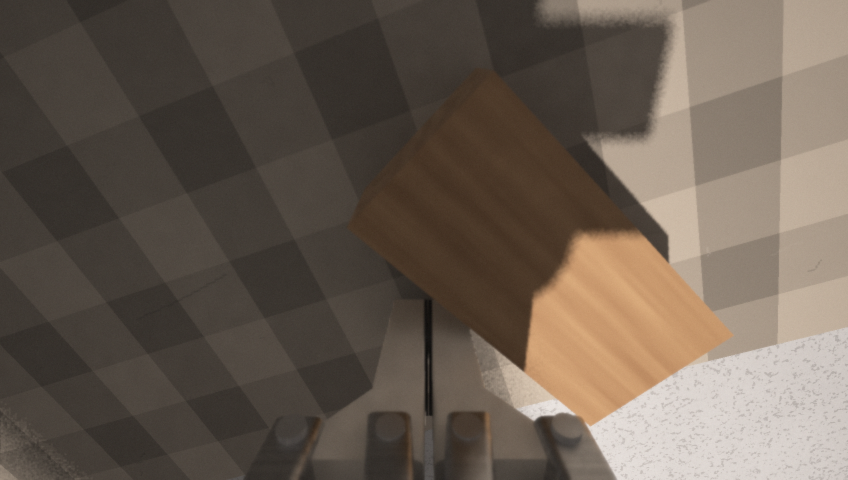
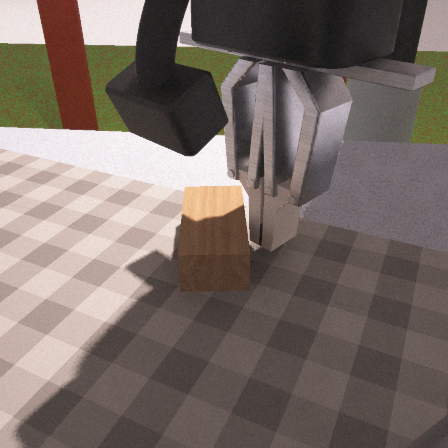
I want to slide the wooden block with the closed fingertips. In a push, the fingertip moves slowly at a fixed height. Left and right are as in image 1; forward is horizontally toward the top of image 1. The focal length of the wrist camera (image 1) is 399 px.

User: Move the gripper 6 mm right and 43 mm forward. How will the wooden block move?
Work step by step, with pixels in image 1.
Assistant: The push goes from (428, 338) to (456, 172).
In image 1, it goes mostly up.
The center of mass is at (536, 257). Projected to the push's height, it's at (532, 250).
The push's line passes left of the center of mass.
Pushing up, left of the center of mass, turns it clockwise.
Answer: It slides, and turns clockwise by about 35° (seen from above).
